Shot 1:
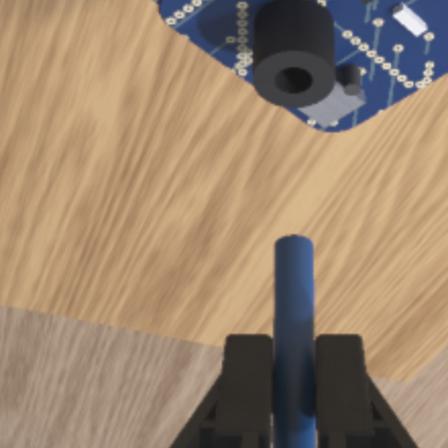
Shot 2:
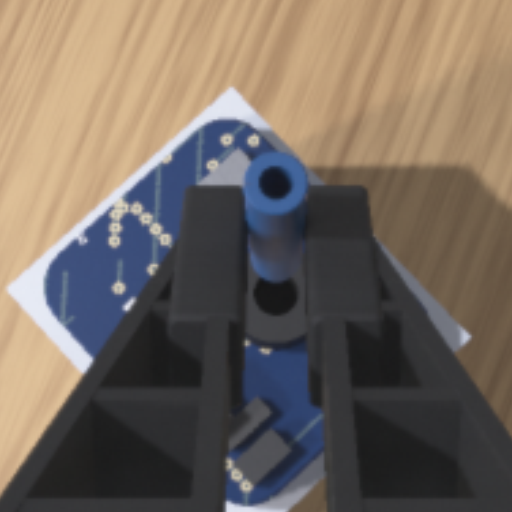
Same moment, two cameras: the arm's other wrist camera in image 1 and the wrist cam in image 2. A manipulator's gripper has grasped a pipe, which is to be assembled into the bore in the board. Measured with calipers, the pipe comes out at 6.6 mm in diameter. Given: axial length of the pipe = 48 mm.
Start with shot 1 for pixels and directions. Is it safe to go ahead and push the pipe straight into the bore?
Yes. It's lined up and straight, so guide it straight in.

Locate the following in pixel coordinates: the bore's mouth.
[293, 80]

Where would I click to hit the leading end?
[293, 245]

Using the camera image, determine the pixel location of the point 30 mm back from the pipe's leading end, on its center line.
[293, 409]

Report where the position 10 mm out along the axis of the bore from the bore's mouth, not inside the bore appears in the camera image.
[293, 123]

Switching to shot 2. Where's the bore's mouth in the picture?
[276, 293]

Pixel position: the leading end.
[276, 256]

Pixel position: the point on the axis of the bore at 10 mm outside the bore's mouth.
[276, 284]

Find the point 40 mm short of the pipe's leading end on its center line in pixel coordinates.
[275, 198]

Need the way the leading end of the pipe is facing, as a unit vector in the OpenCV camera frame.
[0.00, 0.19, 0.98]

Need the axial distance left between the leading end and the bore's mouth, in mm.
35.9 mm

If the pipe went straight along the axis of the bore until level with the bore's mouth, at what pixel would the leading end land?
[276, 293]

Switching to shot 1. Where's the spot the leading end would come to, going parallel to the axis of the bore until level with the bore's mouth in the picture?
[293, 80]
